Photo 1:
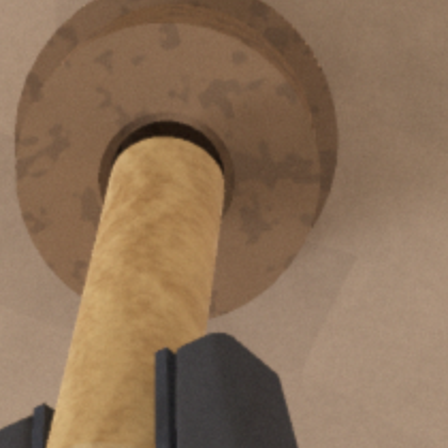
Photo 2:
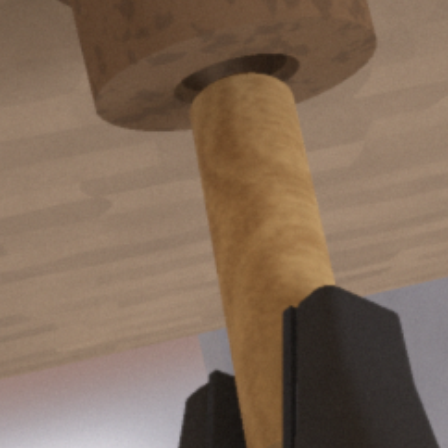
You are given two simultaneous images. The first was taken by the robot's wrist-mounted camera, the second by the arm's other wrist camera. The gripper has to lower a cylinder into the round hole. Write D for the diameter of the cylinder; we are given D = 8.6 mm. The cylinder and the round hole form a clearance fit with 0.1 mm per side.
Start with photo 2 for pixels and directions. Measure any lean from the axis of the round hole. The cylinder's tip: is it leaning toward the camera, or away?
away
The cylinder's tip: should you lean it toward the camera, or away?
toward
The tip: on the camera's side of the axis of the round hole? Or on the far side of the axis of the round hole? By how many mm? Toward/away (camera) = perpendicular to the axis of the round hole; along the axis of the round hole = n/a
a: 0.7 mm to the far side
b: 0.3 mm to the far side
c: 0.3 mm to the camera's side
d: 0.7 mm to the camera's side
a
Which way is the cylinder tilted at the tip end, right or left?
Right
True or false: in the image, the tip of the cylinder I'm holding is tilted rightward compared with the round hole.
True
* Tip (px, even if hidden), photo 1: (169, 176)
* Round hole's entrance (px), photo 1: (166, 180)
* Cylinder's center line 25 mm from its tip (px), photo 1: (126, 411)
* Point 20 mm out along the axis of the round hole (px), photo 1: (147, 257)
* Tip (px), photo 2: (239, 98)
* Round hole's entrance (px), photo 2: (236, 79)
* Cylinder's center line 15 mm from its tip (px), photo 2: (270, 253)
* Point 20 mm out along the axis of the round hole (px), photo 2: (295, 319)
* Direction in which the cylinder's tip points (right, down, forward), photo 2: [-0.17, -0.89, 0.42]
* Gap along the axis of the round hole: 1.3 mm
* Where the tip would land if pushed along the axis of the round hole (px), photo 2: (236, 82)
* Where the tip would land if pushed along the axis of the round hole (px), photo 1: (170, 172)
